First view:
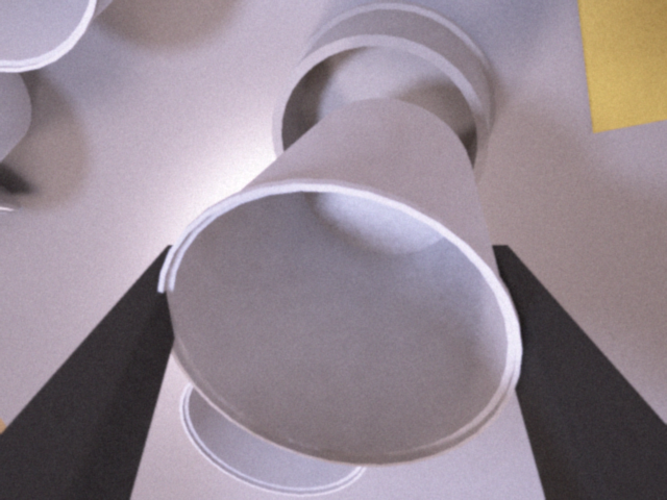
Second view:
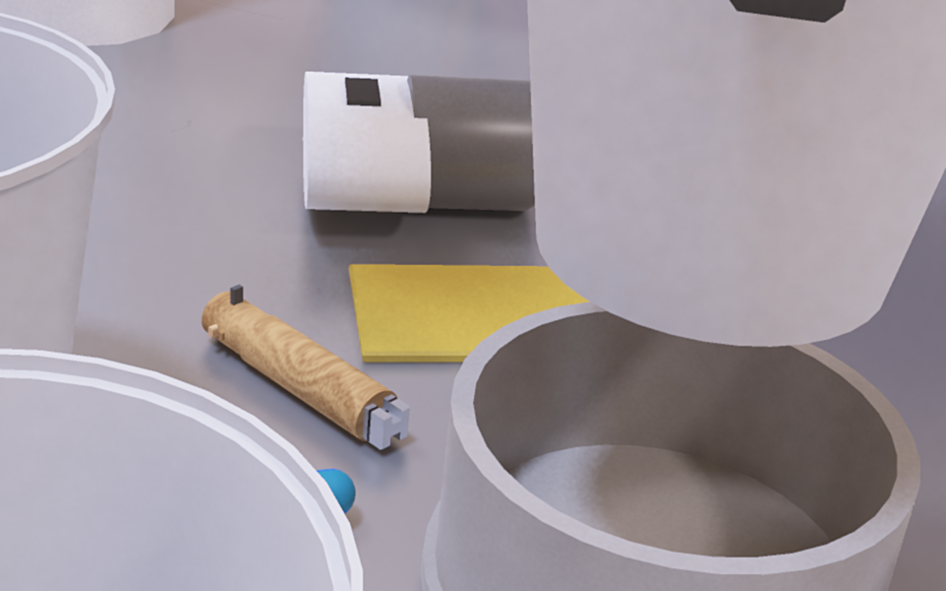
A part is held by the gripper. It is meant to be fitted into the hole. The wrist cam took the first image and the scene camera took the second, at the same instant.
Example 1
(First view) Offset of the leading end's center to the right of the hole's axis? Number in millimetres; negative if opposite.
5.7
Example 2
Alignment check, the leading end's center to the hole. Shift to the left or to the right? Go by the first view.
left
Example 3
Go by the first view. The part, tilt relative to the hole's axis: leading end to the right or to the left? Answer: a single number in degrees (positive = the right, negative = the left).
0.2
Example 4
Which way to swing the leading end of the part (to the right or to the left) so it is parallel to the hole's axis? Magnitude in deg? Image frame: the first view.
left, 0.2°
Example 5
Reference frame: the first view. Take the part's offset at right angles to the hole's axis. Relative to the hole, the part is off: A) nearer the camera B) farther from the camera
A
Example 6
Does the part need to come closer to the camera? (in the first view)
No.
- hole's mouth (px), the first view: (376, 144)
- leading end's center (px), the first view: (383, 182)
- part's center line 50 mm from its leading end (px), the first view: (351, 283)
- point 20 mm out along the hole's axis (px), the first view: (366, 172)
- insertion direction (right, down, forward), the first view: [0.20, -0.55, 0.81]
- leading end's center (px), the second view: (710, 252)
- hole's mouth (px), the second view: (683, 418)
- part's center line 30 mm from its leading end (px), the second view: (747, 63)
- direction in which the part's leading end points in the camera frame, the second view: [-0.09, 0.86, 0.50]
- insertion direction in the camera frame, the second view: [-0.09, 0.86, 0.50]
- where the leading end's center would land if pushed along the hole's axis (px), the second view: (681, 396)
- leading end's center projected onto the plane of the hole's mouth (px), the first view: (395, 144)
